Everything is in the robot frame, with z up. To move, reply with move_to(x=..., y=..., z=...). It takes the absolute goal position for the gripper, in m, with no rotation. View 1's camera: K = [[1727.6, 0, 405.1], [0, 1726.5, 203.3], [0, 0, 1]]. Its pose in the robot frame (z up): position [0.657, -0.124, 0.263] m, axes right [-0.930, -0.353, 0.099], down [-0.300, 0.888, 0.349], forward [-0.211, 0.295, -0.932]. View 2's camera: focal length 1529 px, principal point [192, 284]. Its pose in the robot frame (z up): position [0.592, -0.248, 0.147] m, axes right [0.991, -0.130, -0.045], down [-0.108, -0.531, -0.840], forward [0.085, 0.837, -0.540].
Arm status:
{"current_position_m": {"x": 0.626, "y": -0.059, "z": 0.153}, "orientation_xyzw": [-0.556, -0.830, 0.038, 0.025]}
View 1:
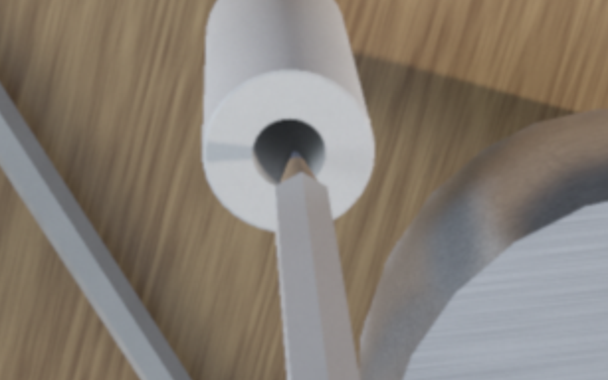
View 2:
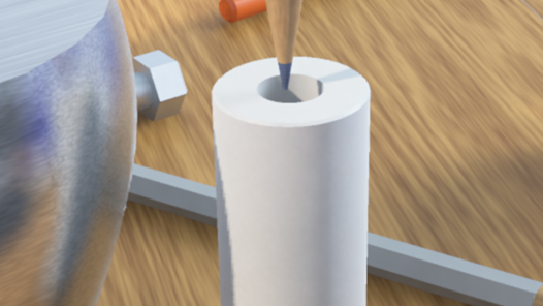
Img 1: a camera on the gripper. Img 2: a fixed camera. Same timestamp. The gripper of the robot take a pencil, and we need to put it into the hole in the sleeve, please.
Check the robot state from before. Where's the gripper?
{"x": 0.626, "y": -0.059, "z": 0.153}
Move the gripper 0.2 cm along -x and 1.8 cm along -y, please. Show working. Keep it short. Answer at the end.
Now at {"x": 0.626, "y": -0.059, "z": 0.153}
Move by {"x": -0.002, "y": -0.018, "z": 0.000}
x: 0.626 - 0.002 = 0.624
y: -0.059 - 0.018 = -0.077
z: 0.153 + 0.000 = 0.153
Answer: move_to(x=0.624, y=-0.077, z=0.153)
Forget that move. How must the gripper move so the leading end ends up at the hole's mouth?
move_to(x=0.627, y=-0.059, z=0.153)
